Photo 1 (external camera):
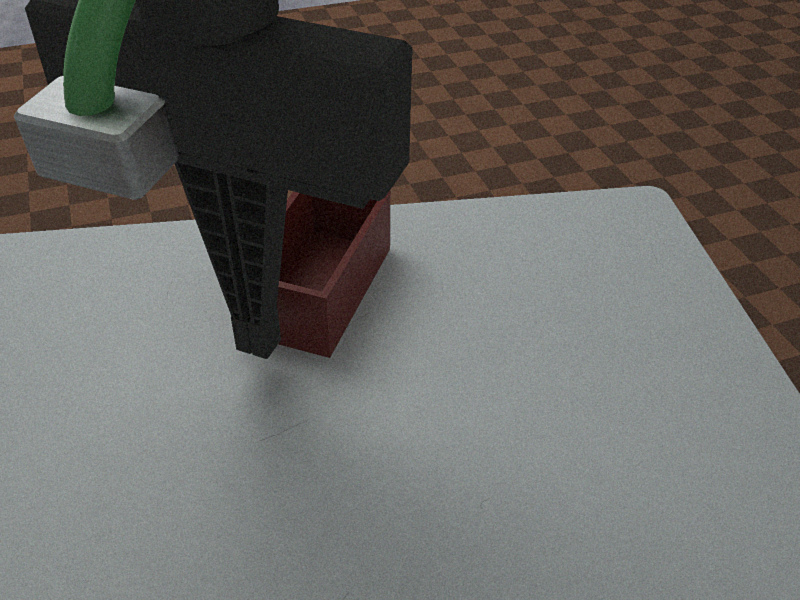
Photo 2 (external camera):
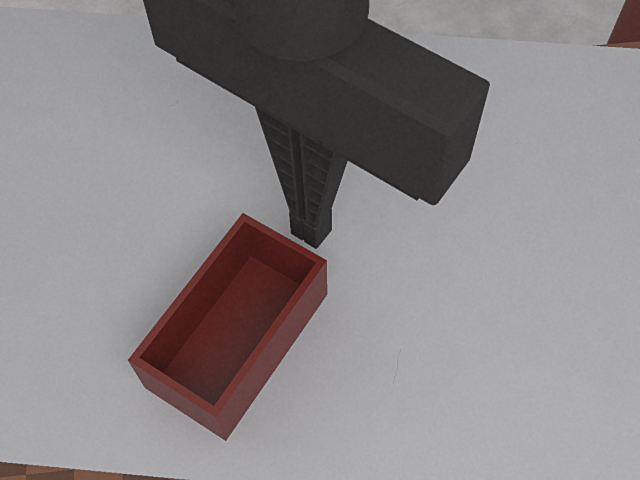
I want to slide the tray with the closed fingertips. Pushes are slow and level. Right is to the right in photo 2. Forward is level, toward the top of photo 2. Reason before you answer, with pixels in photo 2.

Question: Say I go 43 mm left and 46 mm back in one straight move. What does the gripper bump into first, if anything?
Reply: Path of the gripper's tip: (311, 231) to (229, 308)
Height above the table: 20 mm to 20 mm
After 13 mm, a finger hits the tray at (298, 263).
Answer: The tray
